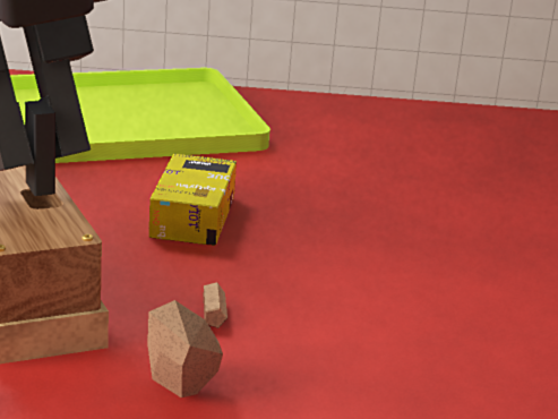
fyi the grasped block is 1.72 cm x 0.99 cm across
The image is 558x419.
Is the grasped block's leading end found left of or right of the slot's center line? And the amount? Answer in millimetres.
0 mm

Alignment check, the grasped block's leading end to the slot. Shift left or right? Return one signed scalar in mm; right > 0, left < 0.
0

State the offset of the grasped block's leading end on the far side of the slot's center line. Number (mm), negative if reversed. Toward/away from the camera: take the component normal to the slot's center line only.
1

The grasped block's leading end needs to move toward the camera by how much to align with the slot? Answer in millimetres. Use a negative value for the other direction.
1

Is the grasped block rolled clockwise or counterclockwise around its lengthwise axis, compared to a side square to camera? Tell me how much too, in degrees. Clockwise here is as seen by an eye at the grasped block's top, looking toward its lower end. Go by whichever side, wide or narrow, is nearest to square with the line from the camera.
15 deg counterclockwise
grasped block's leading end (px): (40, 187)
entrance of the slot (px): (41, 198)
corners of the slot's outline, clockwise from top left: (19, 190), (50, 187), (63, 205), (32, 209)
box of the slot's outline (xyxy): [19, 187, 63, 209]
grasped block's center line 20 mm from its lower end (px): (40, 147)
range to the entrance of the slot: 63.5 cm
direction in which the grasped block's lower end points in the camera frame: [-0.07, 0.87, 0.49]
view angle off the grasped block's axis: 66 deg
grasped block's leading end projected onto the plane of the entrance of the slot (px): (40, 196)
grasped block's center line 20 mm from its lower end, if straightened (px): (40, 147)
